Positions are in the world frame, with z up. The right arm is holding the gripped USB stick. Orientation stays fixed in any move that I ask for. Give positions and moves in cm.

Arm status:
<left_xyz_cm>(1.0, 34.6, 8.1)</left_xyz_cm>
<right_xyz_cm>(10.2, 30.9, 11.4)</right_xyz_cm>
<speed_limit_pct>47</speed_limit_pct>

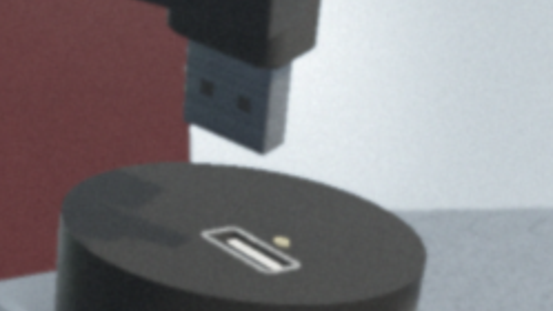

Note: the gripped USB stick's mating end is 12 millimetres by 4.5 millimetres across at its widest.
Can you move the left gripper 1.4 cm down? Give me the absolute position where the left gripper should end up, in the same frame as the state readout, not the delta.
(1.0, 34.6, 6.7)
